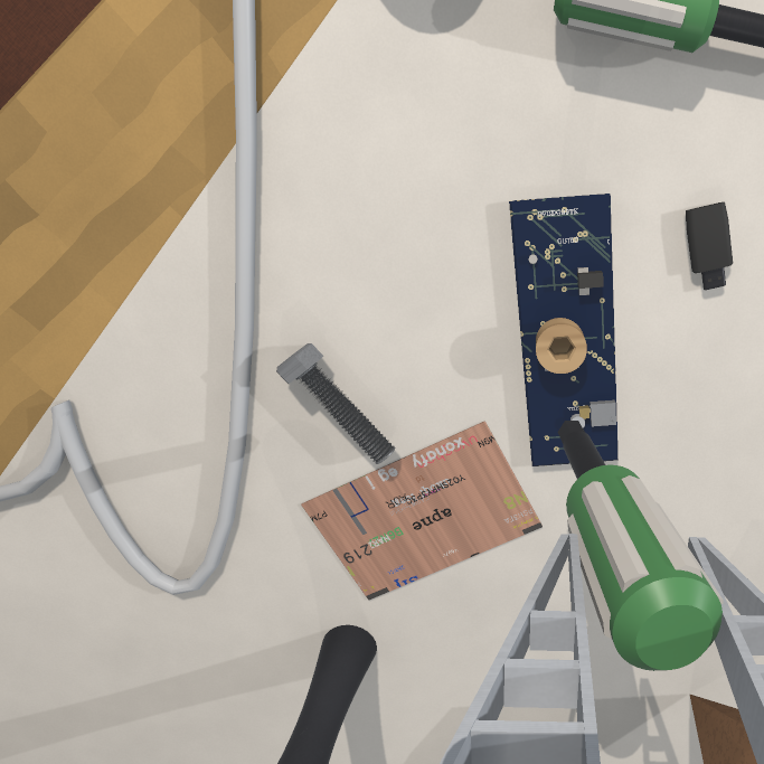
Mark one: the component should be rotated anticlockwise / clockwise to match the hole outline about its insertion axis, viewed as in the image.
anticlockwise
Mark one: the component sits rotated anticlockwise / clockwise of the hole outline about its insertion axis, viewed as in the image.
clockwise
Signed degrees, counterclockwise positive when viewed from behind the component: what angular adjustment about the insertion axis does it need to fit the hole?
+5.8
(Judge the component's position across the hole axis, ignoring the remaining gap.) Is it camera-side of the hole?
No.
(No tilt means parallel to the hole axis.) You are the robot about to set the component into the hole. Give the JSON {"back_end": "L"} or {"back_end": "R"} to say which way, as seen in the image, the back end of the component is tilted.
{"back_end": "R"}
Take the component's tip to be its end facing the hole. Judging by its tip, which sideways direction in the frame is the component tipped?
Left
